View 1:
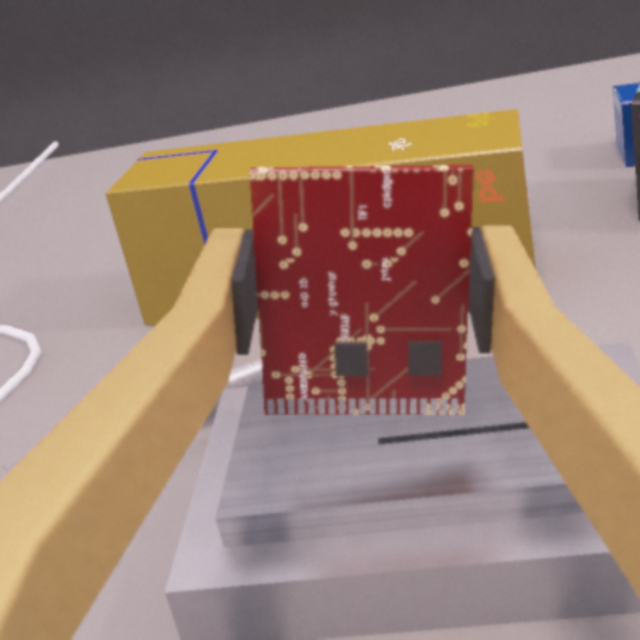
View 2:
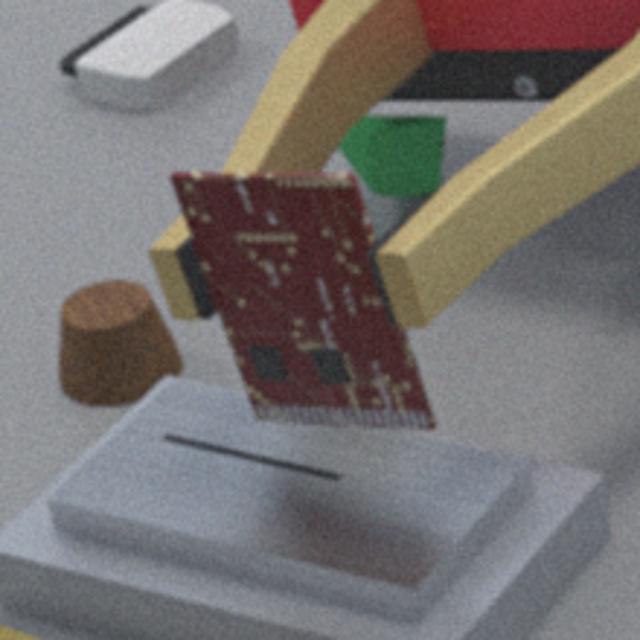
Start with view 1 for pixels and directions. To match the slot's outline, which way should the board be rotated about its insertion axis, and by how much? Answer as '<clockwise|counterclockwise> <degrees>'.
clockwise 2

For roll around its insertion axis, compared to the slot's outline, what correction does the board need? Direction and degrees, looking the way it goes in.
Clockwise 2°

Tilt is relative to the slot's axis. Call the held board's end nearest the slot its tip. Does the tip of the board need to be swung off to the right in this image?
Yes.

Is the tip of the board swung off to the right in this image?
No.

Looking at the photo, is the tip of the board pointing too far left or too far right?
It's pointing too far left.

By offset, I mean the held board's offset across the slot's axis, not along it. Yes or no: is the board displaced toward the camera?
Yes

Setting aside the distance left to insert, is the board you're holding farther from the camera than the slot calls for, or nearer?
Nearer

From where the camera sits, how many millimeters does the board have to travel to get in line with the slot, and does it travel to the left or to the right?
21.2 mm, to the right

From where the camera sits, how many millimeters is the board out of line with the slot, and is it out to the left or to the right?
21.2 mm, to the left

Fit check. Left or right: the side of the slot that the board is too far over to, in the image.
Left
